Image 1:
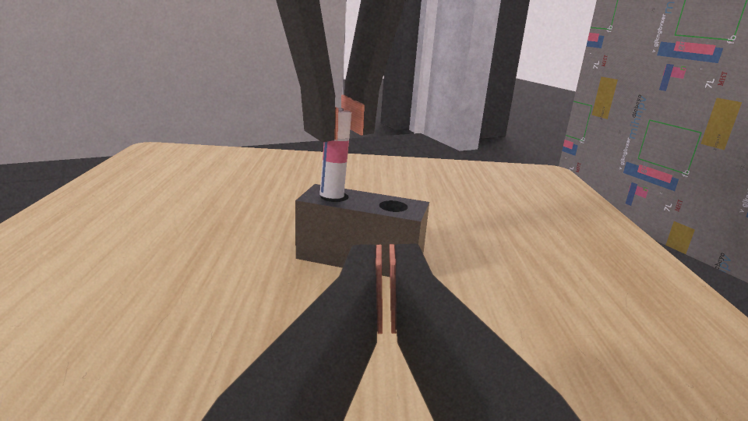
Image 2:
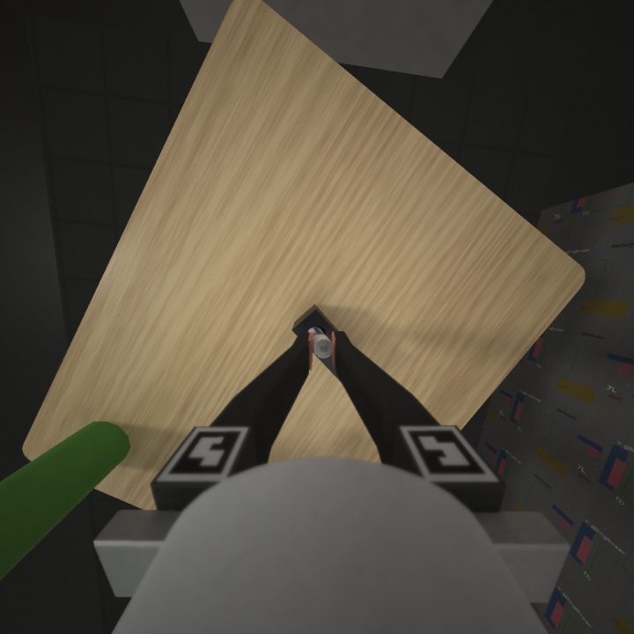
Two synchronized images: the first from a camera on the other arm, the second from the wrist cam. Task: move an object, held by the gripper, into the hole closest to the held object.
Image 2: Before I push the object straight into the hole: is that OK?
Not yet. Tilt the object's tail end 6 deg left and 4 deg farther from the camera, pivoting on its leading end. Move the object 2 mm right. Then push it straight in.
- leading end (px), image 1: x=331, y=195
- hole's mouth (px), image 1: x=334, y=196
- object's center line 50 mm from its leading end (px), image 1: x=339, y=110
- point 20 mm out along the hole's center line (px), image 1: x=335, y=164
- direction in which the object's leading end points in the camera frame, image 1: [-0.11, 0.95, 0.29]
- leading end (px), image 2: x=314, y=334
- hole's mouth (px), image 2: x=316, y=334
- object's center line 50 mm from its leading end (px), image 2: x=323, y=348
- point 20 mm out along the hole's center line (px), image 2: x=317, y=340
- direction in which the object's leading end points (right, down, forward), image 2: [-0.14, -0.11, 0.98]
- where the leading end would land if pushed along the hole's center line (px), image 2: x=314, y=334
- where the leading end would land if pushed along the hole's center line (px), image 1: x=331, y=197
